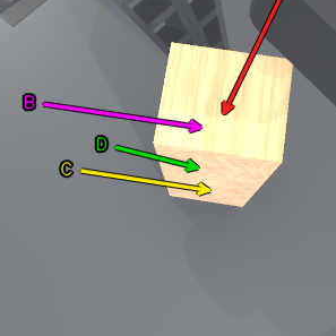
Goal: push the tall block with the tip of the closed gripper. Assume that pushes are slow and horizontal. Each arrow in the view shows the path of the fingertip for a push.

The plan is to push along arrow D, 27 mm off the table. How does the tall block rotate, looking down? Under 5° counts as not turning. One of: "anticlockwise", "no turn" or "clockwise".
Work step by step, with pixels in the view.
The push goes from (116, 147) to (196, 167).
In the view, it goes mostly right.
The center of mass is at (215, 145). Projected to the push's height, it's at (213, 158).
The push's line passes below the center of mass.
Pushing right, below the center of mass, turns it counterclockwise.
Answer: anticlockwise
